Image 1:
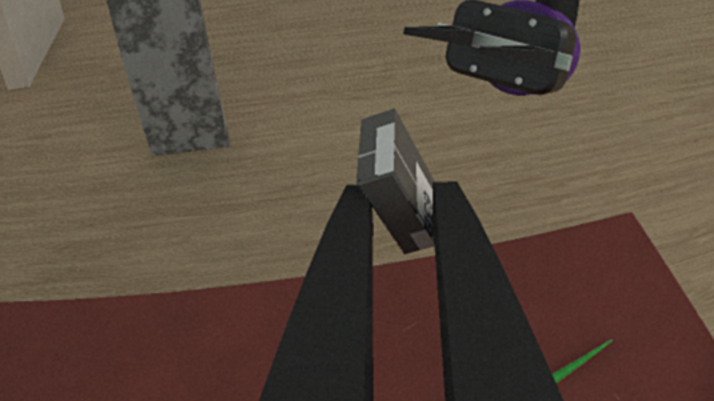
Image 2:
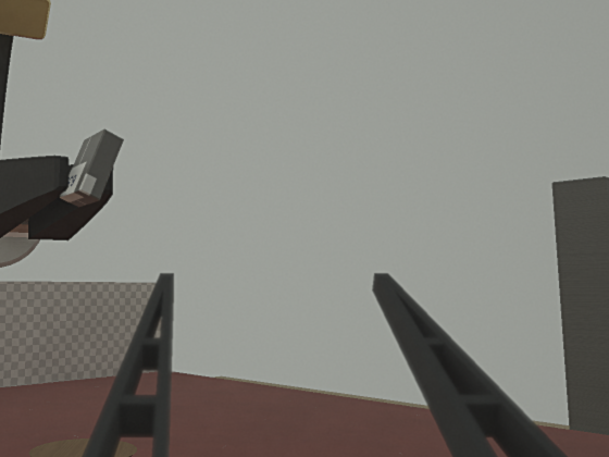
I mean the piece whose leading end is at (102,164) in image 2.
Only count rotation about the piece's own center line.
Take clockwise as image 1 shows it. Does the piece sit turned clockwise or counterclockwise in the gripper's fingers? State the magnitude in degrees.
counterclockwise, 22 deg
